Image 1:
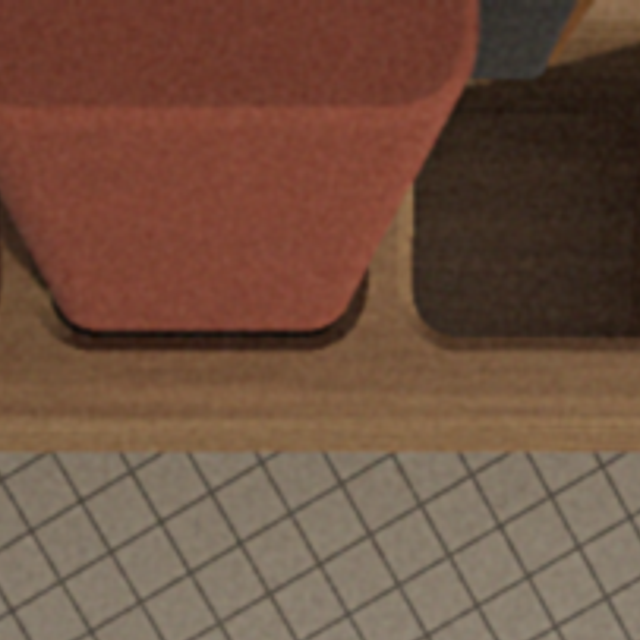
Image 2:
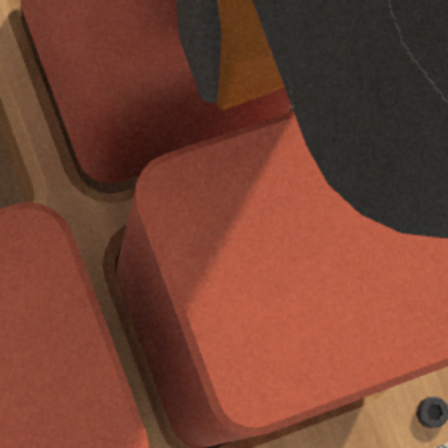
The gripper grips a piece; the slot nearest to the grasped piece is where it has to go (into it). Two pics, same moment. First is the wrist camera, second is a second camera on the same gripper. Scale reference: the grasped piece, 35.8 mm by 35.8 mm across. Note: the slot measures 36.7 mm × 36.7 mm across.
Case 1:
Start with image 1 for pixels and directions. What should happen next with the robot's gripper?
It's lined up and straight, so guide it straight in.
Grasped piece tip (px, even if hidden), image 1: (202, 176)
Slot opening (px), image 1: (199, 176)
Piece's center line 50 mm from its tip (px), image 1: (202, 22)
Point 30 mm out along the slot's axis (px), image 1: (198, 96)
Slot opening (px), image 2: (156, 57)
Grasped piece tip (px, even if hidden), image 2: (155, 54)
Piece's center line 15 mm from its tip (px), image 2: (163, 16)
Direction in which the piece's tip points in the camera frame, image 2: [-0.12, 0.04, 0.99]
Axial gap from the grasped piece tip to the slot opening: 0.1 mm
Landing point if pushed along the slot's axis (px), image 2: (155, 55)
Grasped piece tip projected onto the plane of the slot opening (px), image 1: (202, 176)
